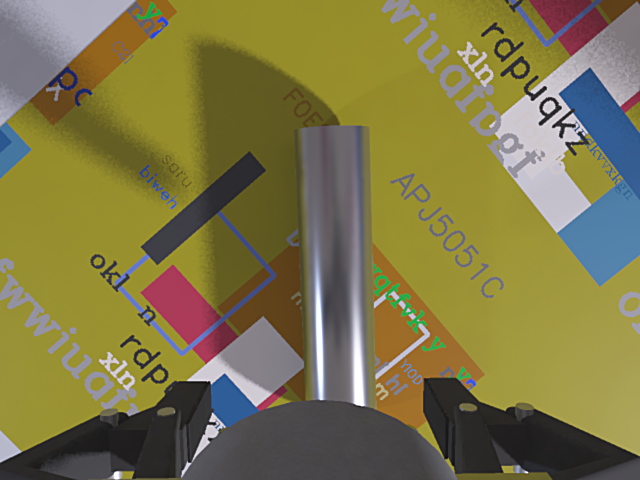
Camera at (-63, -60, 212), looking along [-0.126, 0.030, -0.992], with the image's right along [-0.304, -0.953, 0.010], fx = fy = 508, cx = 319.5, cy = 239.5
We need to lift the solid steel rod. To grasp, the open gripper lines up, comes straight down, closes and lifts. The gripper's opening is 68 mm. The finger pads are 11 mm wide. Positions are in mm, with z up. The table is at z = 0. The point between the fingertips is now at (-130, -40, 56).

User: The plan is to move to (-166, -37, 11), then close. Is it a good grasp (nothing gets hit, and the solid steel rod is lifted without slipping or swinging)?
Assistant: No

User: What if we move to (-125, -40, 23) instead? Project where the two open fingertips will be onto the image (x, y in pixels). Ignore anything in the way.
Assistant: (224, 347) and (400, 345)

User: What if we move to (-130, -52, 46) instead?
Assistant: (251, 374) and (451, 371)

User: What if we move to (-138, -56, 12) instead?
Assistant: (277, 354) and (443, 351)

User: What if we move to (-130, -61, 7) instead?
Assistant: (285, 330) and (448, 328)

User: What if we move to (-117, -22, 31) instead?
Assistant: (168, 348) and (352, 346)
